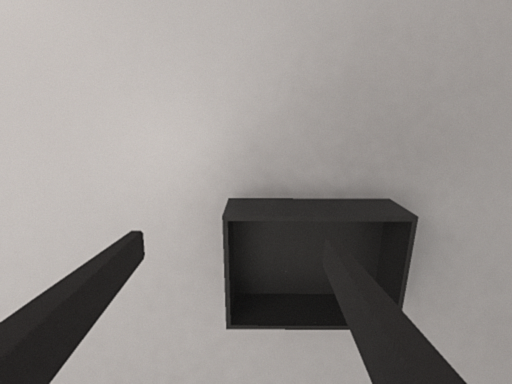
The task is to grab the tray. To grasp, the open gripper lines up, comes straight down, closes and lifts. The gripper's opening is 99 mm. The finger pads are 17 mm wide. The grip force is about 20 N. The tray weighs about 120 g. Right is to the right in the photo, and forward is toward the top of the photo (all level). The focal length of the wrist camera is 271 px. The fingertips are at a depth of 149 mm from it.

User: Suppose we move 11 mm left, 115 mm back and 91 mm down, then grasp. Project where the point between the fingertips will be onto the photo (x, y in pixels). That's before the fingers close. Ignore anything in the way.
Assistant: [232, 310]

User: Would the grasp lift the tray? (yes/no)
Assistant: no

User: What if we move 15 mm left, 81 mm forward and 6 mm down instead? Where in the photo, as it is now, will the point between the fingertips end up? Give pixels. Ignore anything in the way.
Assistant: [201, 91]
